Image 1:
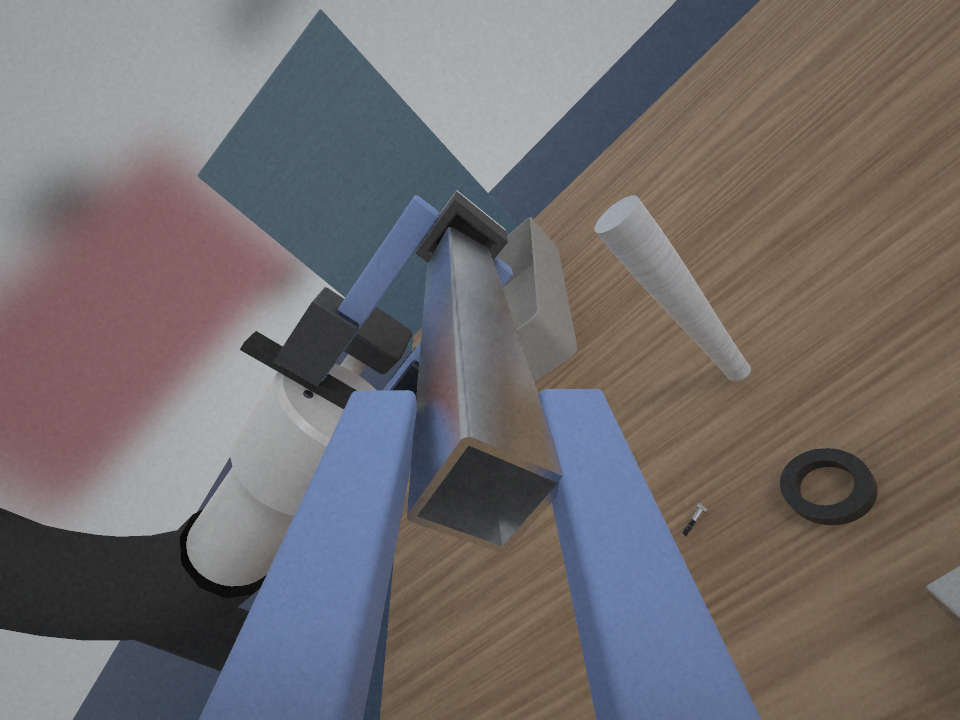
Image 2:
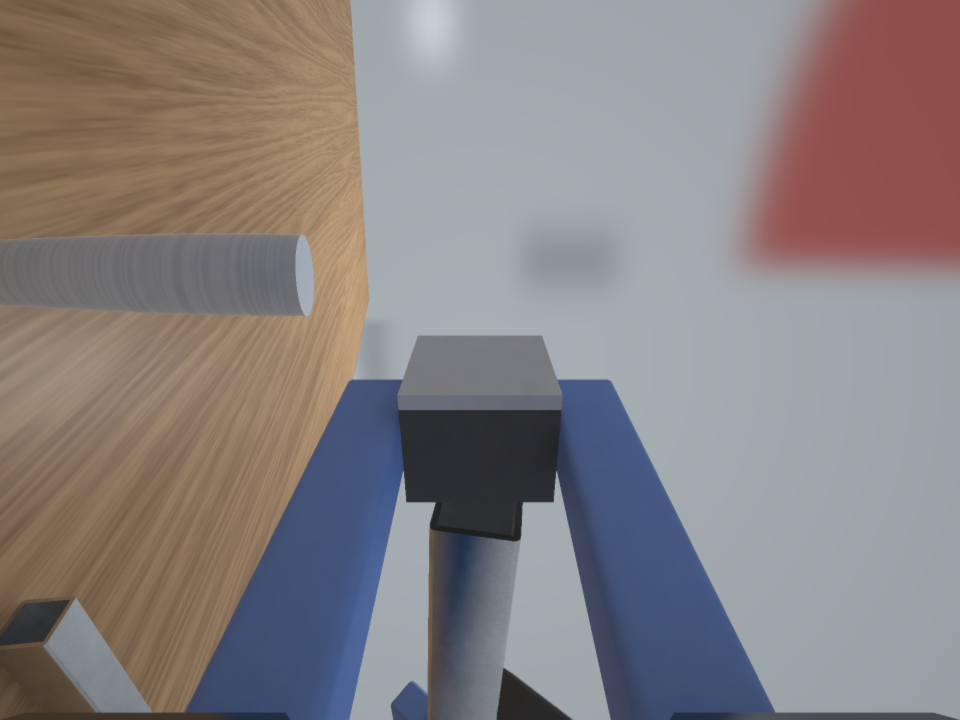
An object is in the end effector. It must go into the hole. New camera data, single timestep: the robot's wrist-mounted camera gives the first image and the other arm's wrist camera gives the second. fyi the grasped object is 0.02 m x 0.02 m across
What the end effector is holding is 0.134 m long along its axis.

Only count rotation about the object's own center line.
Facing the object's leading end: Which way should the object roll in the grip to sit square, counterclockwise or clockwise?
clockwise
